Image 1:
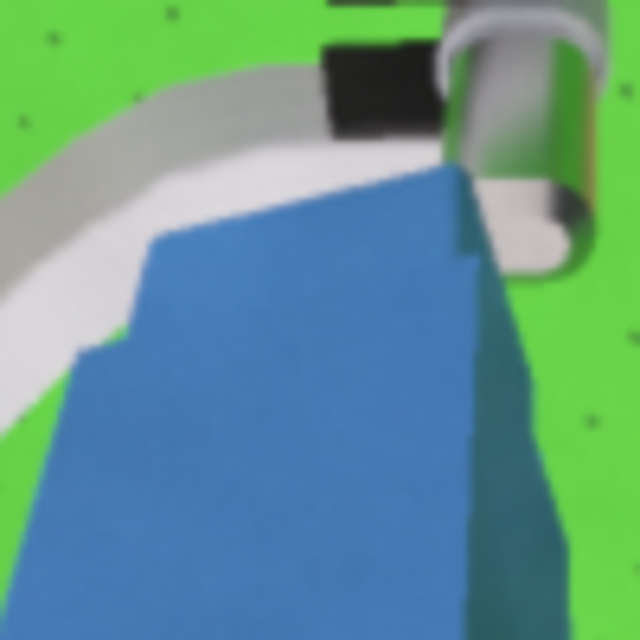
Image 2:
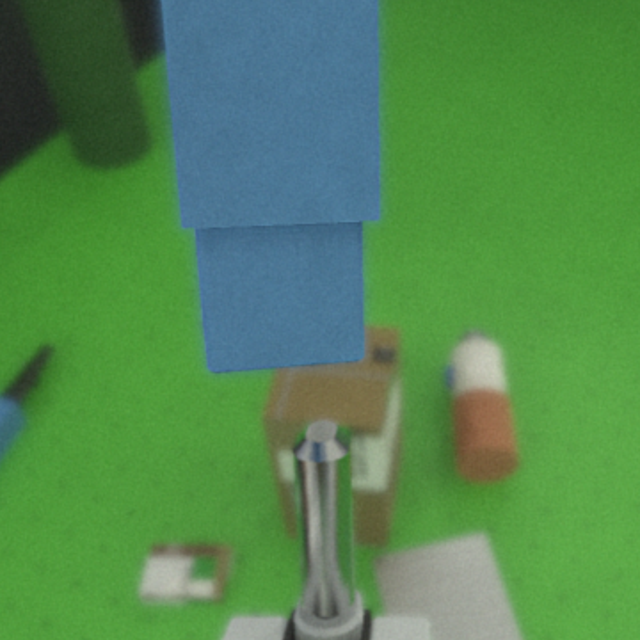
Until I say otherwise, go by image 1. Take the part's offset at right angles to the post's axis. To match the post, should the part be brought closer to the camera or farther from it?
Farther
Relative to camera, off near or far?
Near
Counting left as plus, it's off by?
8 mm
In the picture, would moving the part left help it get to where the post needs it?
No
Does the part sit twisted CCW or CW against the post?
It sits twisted 15° CCW.
